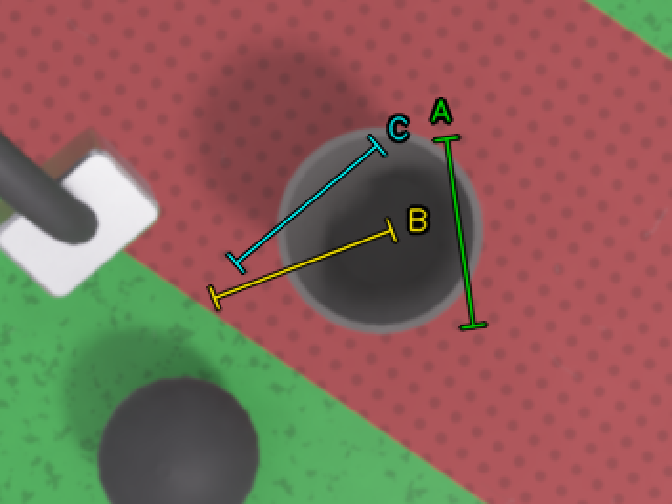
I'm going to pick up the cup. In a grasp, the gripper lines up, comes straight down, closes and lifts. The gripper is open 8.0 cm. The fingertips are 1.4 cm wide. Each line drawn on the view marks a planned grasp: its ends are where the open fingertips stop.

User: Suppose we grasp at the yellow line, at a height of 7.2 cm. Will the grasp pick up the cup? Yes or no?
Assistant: Yes
